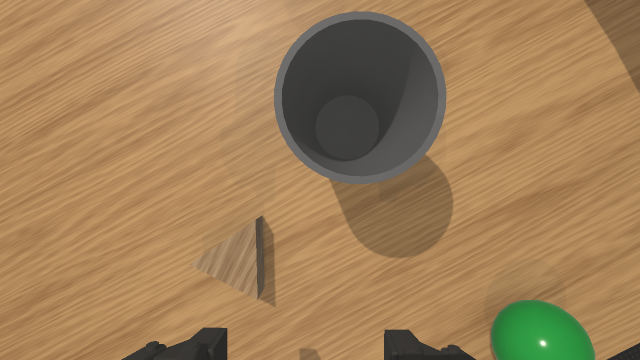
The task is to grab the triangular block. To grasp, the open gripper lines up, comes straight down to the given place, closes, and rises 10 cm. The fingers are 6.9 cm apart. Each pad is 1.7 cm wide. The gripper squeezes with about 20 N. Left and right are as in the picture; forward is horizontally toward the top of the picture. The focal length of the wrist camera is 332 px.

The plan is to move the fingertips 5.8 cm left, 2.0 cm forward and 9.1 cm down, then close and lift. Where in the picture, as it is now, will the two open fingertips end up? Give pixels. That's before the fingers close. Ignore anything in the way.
(186, 251) and (281, 252)

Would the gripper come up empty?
No.
